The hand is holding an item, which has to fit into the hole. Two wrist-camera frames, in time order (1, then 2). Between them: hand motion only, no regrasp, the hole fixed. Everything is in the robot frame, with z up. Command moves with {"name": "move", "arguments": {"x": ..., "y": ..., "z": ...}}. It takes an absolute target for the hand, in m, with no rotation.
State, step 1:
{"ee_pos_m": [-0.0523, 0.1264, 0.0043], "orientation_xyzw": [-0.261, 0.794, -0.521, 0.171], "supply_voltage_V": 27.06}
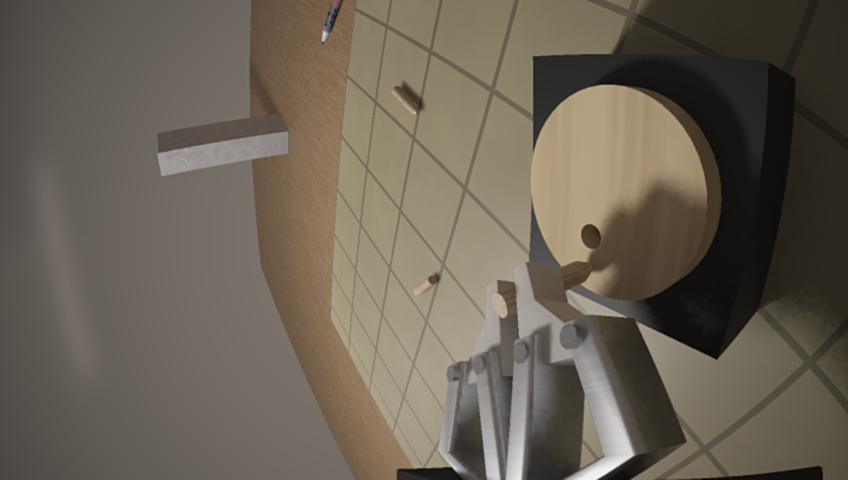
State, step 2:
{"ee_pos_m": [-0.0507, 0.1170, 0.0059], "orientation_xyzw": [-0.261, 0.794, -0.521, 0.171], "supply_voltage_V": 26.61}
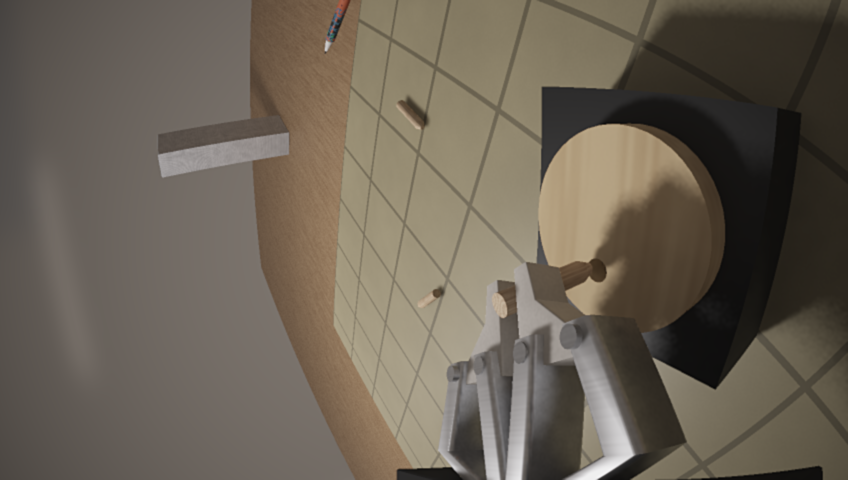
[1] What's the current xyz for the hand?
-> [-0.0507, 0.1170, 0.0059]
